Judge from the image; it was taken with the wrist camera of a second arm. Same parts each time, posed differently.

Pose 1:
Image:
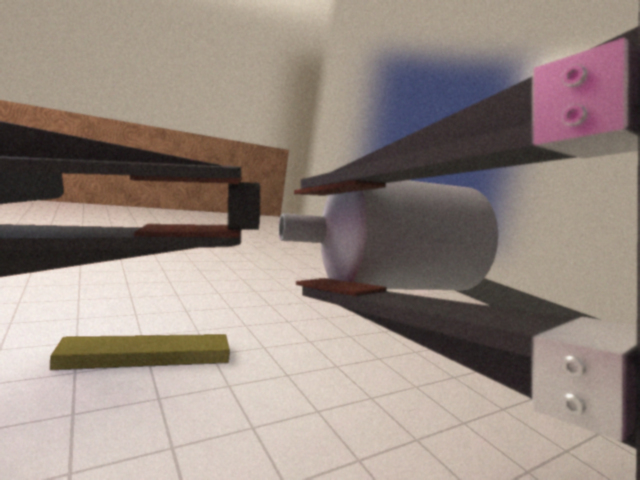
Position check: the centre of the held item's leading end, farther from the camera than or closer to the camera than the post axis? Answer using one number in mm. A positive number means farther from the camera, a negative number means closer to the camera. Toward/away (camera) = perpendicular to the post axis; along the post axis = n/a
-5.8
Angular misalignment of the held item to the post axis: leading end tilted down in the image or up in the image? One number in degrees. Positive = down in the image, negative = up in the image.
-3
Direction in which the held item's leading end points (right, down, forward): [0.98, 0.02, 0.22]

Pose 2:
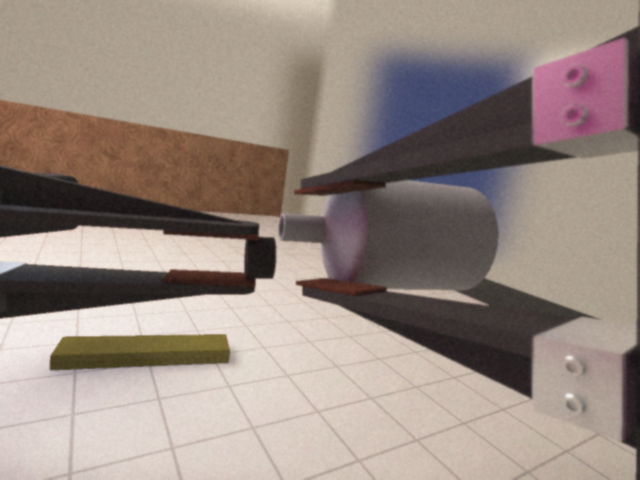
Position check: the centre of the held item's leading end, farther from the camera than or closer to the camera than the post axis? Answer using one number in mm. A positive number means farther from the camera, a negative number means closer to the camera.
12.2
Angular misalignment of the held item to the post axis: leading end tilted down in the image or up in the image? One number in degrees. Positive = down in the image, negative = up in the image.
-1
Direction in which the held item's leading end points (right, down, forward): [0.96, 0.04, 0.28]

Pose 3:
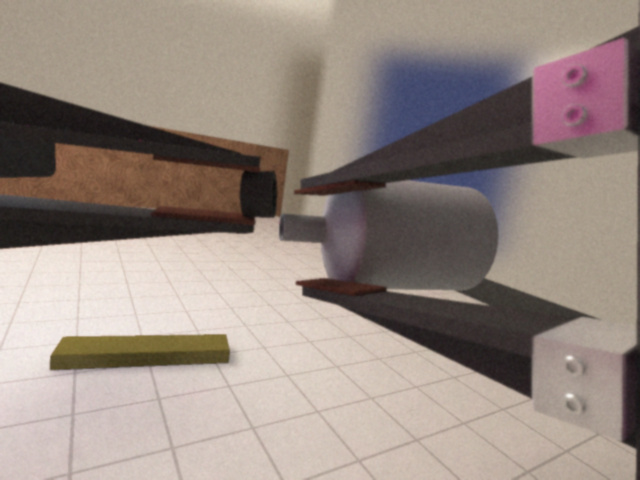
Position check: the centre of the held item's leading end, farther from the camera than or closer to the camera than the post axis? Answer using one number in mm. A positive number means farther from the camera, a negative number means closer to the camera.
-4.6
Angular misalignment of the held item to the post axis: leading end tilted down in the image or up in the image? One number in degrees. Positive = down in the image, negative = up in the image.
-3
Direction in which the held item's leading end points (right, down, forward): [1.00, 0.03, -0.01]

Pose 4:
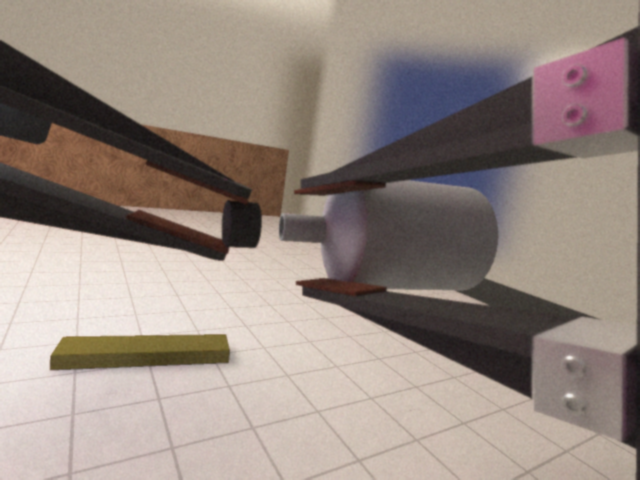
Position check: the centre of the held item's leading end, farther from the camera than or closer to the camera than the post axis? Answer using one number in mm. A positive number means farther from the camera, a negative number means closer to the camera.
-0.5
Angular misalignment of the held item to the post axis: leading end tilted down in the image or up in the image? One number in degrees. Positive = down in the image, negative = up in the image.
0
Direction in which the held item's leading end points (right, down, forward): [0.90, 0.04, 0.43]

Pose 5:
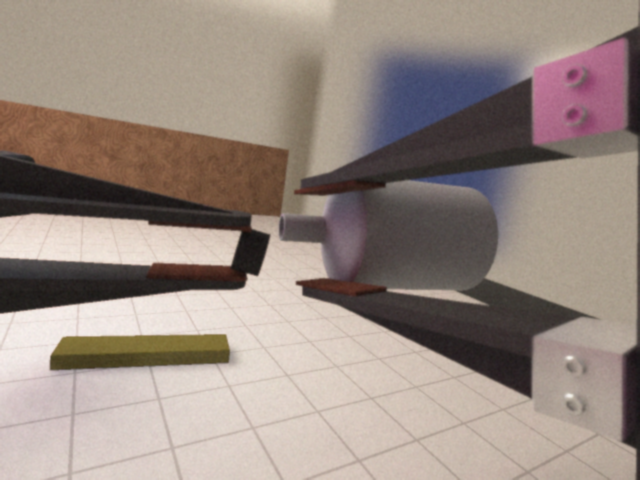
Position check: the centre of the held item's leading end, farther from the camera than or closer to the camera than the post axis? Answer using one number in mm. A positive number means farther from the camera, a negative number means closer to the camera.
4.5
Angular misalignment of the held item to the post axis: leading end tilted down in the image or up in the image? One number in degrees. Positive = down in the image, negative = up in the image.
14
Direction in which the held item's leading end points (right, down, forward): [0.94, 0.29, 0.18]

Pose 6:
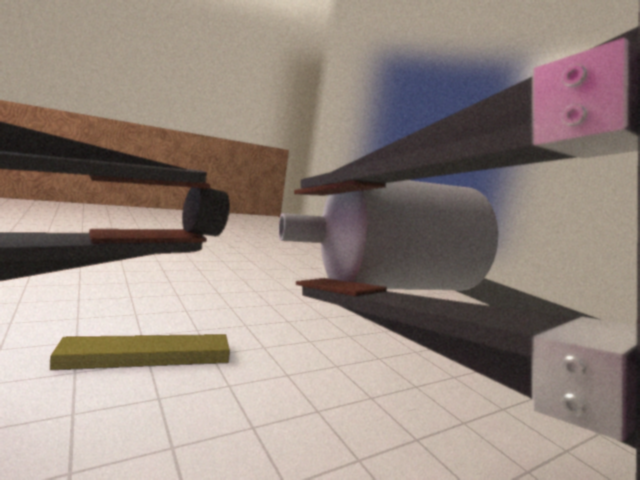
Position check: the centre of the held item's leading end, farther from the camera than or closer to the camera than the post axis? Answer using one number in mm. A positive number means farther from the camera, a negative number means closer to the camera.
3.0
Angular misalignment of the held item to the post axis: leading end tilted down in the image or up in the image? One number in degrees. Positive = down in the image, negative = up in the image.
7
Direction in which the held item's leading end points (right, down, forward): [0.78, 0.15, 0.61]

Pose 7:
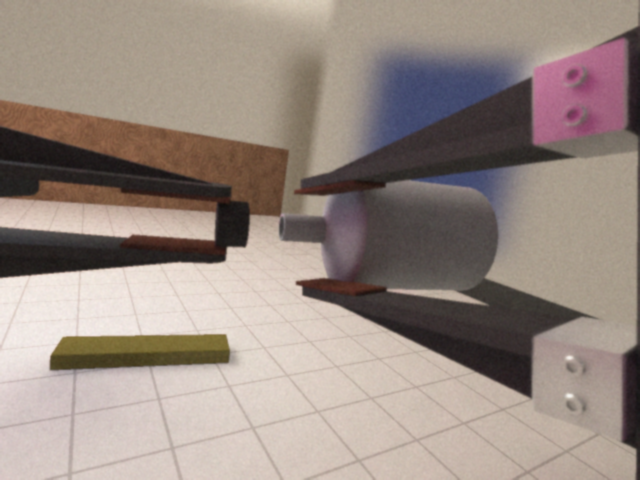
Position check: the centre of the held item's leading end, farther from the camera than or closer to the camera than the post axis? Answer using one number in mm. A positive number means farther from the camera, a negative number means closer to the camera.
0.0
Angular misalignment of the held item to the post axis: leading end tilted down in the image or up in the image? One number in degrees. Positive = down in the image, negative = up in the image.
0
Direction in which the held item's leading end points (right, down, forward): [0.95, 0.05, 0.32]

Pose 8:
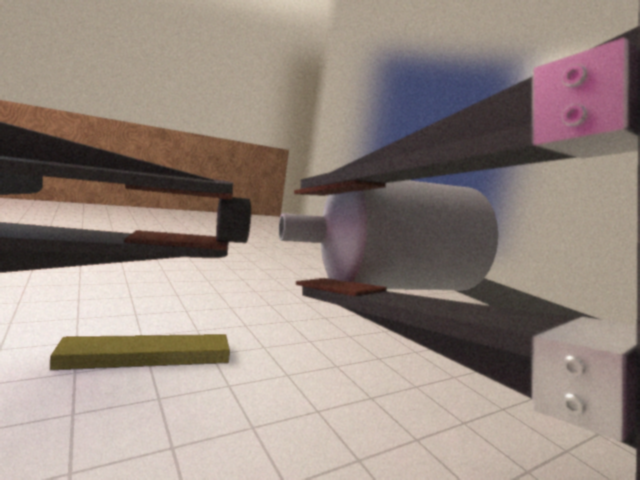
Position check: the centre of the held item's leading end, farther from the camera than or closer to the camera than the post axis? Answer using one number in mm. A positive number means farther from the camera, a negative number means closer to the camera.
3.8
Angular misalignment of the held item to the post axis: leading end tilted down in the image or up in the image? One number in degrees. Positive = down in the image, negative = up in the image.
1
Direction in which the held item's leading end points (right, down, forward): [0.94, 0.07, 0.33]
